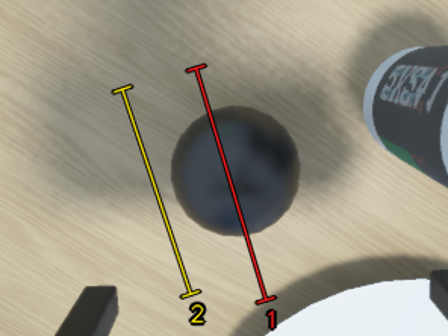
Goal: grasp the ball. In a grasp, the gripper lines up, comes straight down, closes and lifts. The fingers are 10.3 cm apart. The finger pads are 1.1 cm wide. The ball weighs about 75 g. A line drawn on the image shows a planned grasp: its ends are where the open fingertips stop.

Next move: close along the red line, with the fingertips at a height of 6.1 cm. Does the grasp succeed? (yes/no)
no
